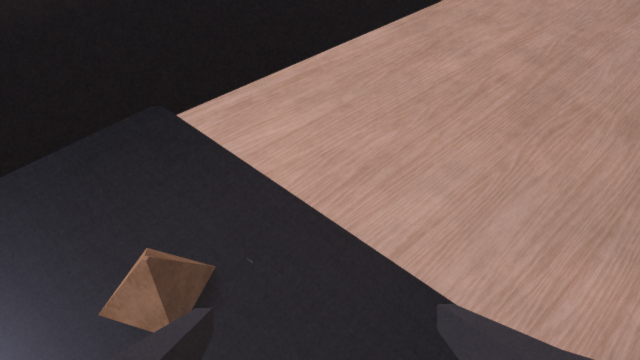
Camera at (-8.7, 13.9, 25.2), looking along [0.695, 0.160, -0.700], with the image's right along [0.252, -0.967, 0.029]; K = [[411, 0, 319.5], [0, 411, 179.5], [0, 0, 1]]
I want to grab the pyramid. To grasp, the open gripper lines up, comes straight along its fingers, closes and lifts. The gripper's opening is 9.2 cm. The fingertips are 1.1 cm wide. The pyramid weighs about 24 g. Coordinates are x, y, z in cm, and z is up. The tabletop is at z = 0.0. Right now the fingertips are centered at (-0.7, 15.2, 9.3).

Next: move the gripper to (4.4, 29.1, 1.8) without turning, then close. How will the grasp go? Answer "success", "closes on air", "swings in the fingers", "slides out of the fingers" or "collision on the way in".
slides out of the fingers

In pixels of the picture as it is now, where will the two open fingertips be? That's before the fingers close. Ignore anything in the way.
(72, 251) and (210, 249)
